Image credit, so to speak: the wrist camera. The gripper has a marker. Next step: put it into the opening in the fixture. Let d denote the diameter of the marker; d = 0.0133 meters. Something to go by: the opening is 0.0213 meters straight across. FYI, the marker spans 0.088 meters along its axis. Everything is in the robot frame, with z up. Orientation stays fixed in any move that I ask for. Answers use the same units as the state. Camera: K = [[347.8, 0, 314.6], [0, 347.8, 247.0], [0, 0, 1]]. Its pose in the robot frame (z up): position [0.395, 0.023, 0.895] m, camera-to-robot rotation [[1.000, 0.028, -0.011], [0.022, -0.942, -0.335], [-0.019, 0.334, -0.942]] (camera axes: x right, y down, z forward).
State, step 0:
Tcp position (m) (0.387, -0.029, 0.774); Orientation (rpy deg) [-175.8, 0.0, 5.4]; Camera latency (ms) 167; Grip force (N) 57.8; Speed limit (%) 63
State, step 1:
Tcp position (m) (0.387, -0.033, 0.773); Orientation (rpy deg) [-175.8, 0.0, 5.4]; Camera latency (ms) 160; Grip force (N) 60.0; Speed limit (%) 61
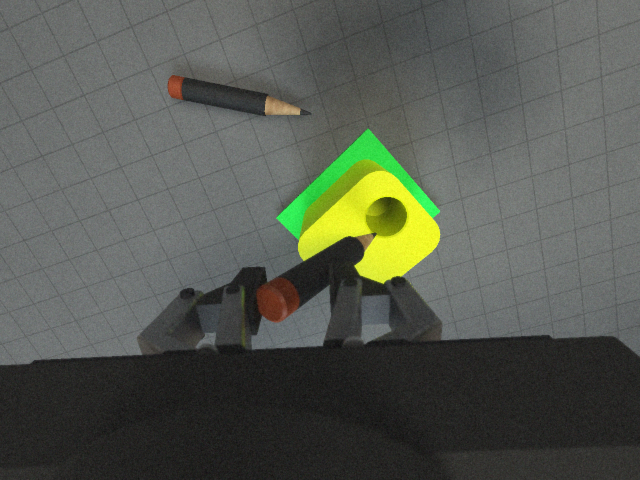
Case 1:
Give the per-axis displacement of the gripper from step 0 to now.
(0.000, -0.004, -0.001)
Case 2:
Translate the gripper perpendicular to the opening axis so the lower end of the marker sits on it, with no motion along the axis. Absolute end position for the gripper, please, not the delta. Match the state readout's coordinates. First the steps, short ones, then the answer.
Now at (0.387, -0.033, 0.773)
Move by (0.005, 0.009, 0.000)
x: 0.387 + 0.005 = 0.392
y: -0.033 + 0.009 = -0.024
z: 0.773 + 0.000 = 0.773
=> (0.392, -0.024, 0.773)
